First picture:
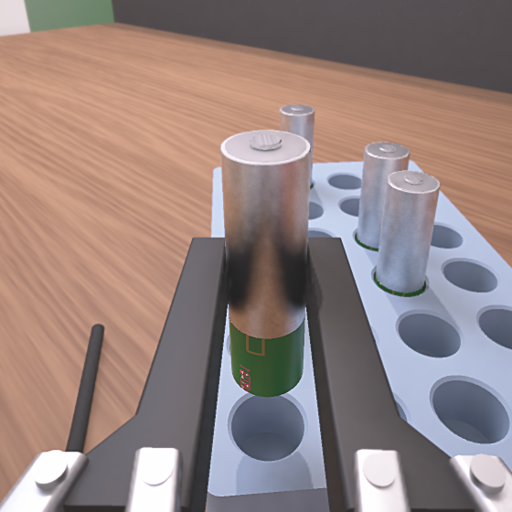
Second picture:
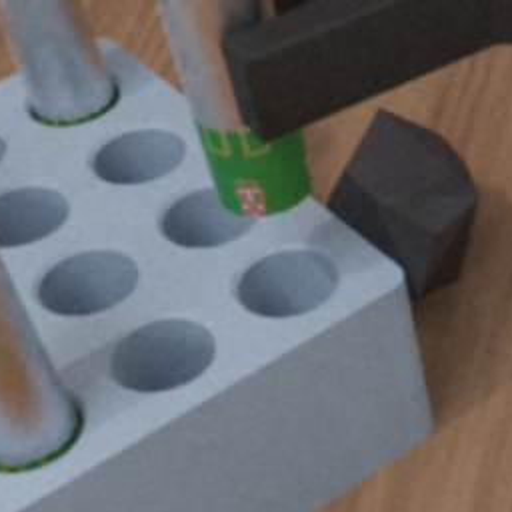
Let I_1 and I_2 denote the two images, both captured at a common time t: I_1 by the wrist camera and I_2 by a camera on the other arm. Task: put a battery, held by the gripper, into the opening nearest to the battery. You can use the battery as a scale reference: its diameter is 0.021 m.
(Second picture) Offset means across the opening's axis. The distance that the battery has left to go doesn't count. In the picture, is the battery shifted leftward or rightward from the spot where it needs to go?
It's shifted rightward.

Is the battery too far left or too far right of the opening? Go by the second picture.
right
